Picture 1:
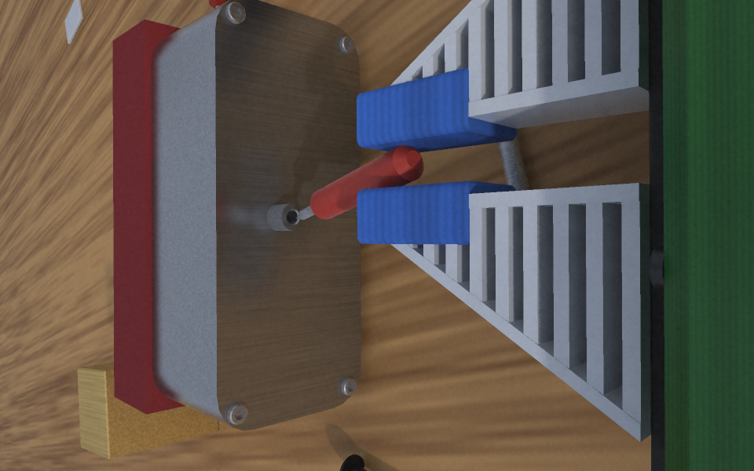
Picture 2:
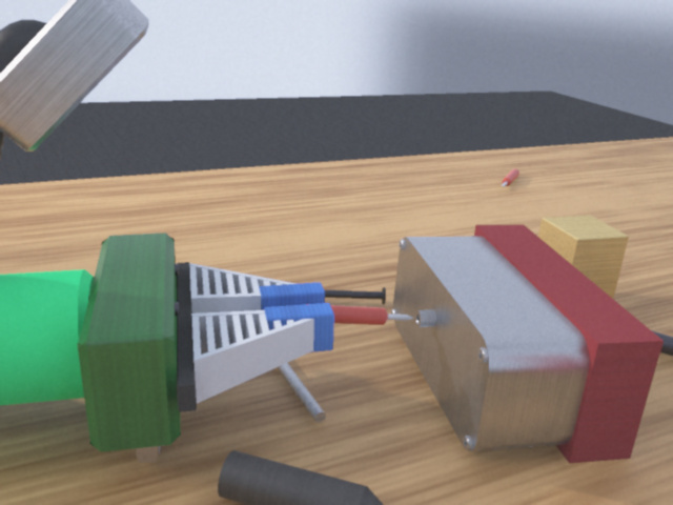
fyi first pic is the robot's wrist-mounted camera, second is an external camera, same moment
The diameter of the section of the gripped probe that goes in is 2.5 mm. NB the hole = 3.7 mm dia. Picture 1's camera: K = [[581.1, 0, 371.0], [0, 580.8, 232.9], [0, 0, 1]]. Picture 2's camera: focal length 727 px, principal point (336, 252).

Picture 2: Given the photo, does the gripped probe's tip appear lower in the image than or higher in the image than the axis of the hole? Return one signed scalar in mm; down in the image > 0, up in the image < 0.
-0.4

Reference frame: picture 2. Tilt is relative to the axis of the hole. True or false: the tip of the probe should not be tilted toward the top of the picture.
False

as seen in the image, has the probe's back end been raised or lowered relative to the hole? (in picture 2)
it's been raised.

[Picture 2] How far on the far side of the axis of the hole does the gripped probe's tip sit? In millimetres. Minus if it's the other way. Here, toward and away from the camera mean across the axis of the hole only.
0.1

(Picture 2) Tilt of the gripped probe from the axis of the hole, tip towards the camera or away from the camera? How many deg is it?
14° away

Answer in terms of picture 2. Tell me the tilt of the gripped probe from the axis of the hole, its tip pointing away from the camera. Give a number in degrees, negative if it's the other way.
14
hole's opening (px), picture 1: (293, 217)
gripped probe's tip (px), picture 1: (296, 218)
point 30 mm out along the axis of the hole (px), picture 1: (370, 213)
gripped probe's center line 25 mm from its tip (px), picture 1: (343, 194)
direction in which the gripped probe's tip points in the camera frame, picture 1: [-0.54, 0.19, 0.82]
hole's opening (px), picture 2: (418, 318)
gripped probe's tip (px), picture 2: (413, 317)
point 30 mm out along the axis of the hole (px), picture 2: (350, 320)
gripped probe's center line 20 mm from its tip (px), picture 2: (373, 316)
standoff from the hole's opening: 1.9 mm
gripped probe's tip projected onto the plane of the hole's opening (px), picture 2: (417, 317)
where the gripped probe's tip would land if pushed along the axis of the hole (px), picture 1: (292, 218)

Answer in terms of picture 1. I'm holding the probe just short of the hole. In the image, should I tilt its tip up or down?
Up

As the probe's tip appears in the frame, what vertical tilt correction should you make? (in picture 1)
Tip tilted up
